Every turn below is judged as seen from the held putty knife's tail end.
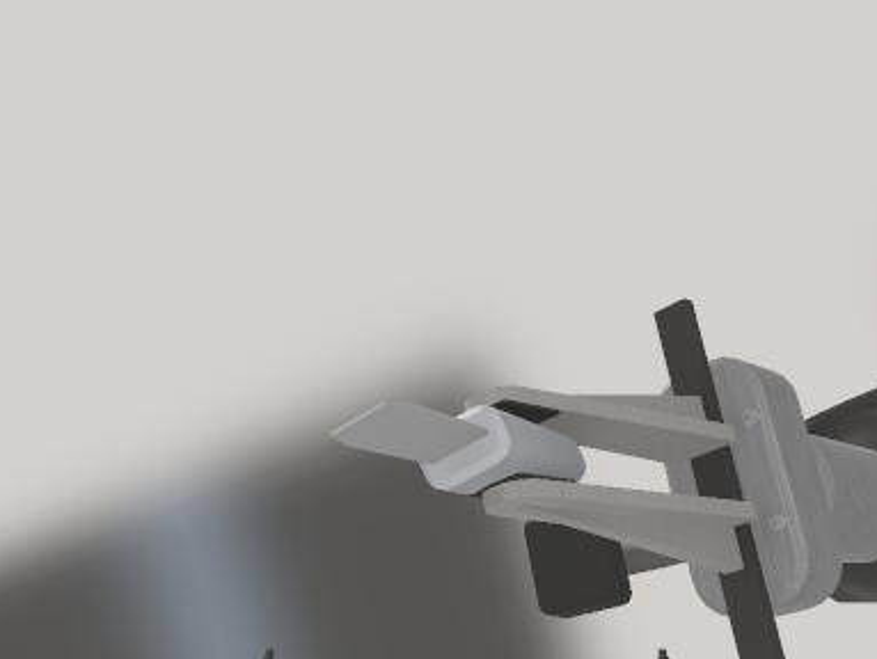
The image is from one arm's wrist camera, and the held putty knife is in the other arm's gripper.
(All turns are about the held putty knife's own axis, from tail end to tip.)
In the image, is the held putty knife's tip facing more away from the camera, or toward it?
Toward
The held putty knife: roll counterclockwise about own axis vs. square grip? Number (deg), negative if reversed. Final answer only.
-12
